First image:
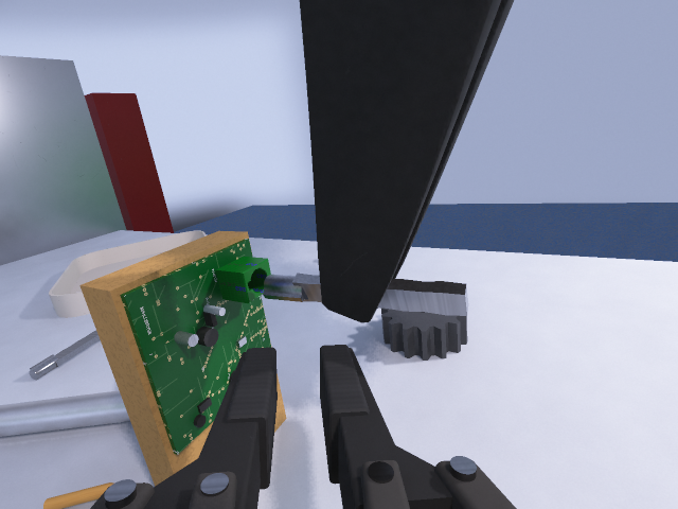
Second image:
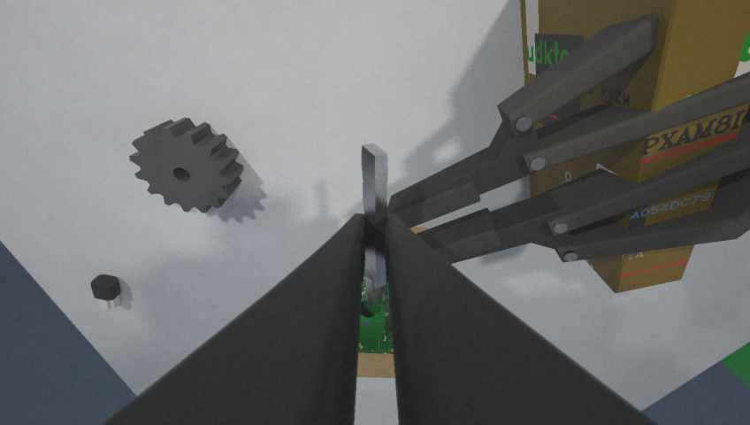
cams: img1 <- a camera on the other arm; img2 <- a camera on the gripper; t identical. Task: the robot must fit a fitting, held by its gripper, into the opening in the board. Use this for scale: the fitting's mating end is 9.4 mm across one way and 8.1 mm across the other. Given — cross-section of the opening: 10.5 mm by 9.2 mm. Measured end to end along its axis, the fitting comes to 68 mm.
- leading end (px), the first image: (270, 285)
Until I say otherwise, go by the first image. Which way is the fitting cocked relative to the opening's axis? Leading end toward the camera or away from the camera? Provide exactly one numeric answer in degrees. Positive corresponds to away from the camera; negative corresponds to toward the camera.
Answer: -4
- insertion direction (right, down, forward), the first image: [-0.86, -0.05, 0.51]
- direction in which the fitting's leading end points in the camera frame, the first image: [-0.90, -0.02, 0.44]
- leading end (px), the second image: (375, 297)
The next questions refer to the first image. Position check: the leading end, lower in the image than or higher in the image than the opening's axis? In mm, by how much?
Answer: lower, 1.2 mm
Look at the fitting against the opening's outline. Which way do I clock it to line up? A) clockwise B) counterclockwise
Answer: A
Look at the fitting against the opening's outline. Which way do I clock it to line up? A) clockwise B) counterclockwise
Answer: A
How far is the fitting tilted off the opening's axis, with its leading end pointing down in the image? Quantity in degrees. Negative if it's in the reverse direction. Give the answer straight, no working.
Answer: +2
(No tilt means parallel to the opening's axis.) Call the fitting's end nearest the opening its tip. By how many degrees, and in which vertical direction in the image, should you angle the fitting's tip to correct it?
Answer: 2° up
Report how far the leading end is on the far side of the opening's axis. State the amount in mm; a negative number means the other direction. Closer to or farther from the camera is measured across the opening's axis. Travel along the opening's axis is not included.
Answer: -2.2
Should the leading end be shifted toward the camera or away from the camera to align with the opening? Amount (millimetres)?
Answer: away, 2.2 mm
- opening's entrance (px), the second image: (368, 308)
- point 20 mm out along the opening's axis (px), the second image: (371, 277)
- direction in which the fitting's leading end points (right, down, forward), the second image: [0.01, 0.82, 0.57]
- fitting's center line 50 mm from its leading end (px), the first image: (403, 295)
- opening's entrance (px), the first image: (259, 280)
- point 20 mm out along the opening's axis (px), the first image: (302, 285)
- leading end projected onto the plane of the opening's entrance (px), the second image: (374, 308)
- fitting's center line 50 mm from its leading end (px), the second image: (374, 201)
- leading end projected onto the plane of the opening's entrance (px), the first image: (254, 283)
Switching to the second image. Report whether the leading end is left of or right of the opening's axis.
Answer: right
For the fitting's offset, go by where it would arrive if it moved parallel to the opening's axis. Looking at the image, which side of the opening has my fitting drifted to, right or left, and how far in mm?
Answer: Right, 2.6 mm
